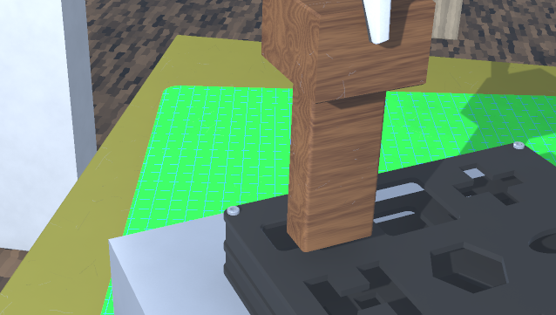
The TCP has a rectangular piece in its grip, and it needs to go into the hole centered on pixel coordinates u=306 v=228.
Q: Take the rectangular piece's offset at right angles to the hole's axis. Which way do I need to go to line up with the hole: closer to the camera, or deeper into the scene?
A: Deeper into the scene.

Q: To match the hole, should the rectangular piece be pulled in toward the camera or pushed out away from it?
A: Pushed out

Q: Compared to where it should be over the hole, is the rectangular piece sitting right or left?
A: right

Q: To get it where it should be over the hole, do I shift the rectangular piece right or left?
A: left

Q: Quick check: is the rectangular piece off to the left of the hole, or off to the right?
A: It's off to the right.
